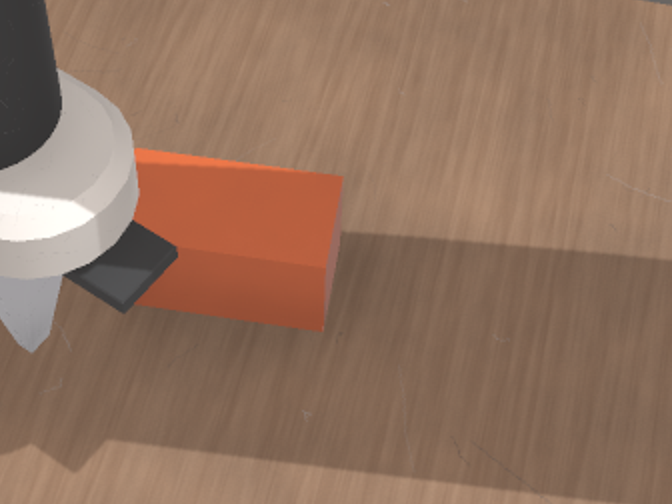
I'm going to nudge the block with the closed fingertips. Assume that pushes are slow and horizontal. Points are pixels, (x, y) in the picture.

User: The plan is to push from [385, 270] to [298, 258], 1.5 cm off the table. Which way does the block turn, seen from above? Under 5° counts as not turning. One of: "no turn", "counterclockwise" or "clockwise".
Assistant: no turn
